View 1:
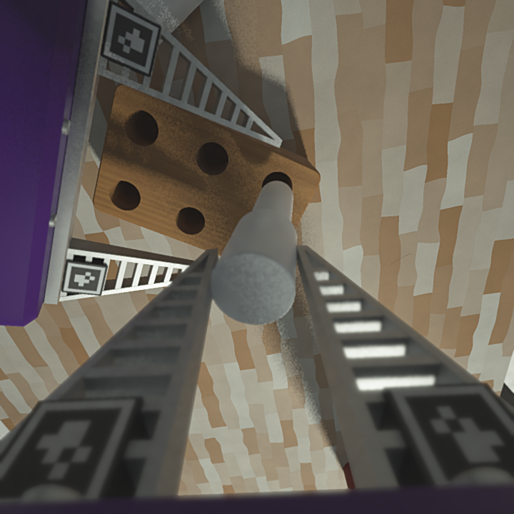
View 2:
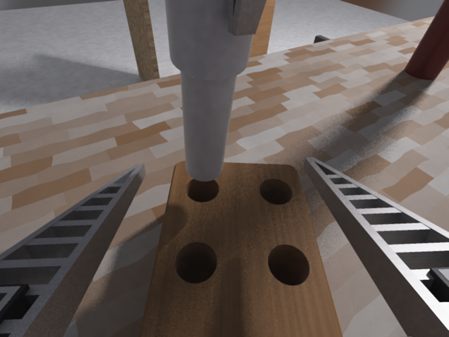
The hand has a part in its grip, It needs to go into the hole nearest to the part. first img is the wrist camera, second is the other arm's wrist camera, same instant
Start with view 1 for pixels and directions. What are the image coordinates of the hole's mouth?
(277,187)
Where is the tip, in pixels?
(276,196)
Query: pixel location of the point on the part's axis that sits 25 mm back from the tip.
(273,210)
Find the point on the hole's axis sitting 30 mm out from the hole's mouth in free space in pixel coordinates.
(281,201)
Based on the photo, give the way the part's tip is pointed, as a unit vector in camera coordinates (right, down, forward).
[0.13, -0.45, 0.89]
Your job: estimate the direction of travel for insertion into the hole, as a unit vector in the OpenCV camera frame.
[-0.02, -0.46, 0.89]
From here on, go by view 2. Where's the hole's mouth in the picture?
(202,188)
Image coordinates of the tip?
(204,168)
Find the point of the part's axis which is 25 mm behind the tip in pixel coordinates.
(205,134)
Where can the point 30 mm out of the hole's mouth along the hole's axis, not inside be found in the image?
(201,150)
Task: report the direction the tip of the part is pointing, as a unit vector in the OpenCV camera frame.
[-0.10, 0.58, 0.81]
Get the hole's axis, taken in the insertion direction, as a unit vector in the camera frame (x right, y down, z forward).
[-0.04, 0.69, 0.72]
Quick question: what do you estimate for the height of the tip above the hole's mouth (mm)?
18.6
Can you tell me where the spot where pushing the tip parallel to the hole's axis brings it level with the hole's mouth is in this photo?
(204,190)
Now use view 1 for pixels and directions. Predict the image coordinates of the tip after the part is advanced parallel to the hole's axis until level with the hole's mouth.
(274,188)
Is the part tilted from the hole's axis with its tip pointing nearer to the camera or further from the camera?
Further
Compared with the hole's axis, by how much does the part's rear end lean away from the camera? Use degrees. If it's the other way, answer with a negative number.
-3
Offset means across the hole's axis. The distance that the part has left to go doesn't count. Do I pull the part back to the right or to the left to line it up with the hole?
right
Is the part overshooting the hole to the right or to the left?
left
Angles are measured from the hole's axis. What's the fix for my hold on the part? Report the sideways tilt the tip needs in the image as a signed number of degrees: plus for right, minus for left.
-8°
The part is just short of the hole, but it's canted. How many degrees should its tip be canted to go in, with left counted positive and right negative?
+8°
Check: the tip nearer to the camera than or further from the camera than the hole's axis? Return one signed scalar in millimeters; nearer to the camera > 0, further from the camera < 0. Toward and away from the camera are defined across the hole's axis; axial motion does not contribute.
-0.2
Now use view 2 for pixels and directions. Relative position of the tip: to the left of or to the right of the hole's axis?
Right
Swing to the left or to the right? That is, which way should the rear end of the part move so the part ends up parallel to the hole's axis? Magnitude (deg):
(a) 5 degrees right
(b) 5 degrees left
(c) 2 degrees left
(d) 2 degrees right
c
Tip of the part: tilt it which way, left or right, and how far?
2° to the right
